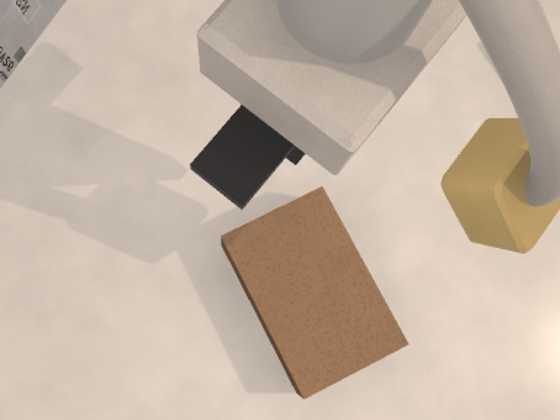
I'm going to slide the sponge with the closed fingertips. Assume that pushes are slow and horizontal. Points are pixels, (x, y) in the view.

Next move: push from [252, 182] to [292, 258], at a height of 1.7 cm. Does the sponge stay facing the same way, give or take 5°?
Yes
